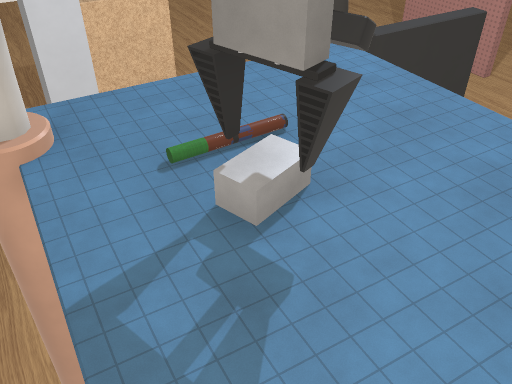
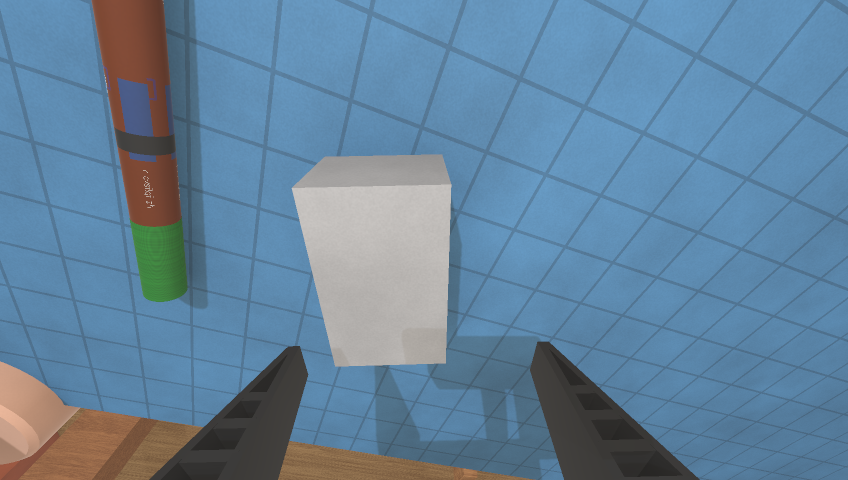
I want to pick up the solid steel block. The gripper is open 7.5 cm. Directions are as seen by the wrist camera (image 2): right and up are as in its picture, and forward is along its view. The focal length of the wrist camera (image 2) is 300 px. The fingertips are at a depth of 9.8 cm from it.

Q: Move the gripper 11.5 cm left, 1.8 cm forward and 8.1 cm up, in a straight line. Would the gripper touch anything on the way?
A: Yes
